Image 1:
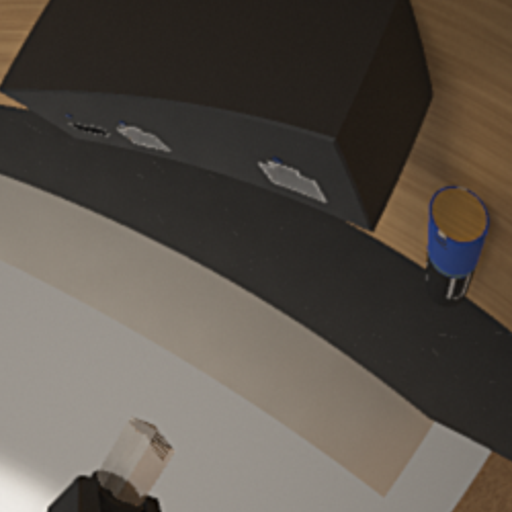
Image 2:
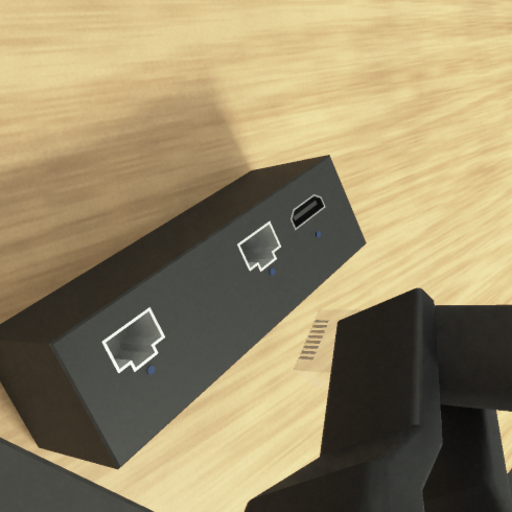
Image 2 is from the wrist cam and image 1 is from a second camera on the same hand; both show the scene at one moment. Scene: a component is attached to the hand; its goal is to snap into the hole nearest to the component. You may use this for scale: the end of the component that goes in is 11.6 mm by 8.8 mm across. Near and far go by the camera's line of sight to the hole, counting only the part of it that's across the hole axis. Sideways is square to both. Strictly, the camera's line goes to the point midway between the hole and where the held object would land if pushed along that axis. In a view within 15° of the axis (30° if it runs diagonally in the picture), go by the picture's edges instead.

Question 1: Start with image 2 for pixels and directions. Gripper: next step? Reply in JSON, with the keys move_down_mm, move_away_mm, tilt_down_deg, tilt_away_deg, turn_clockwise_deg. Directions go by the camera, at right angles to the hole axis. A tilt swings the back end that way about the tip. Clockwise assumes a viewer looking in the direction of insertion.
{"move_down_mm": -0.1, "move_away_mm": 0.1, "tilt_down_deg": 0, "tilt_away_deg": 0, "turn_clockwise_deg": 26}
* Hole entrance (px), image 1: (292, 181)
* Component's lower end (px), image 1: (153, 432)
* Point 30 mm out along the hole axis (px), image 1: (227, 304)
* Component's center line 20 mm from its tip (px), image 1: (108, 505)
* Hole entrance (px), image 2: (134, 339)
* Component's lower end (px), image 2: (316, 348)
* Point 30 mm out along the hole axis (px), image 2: (211, 342)
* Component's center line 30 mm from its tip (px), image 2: (454, 354)
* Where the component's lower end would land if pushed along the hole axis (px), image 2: (134, 339)
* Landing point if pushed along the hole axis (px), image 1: (293, 181)
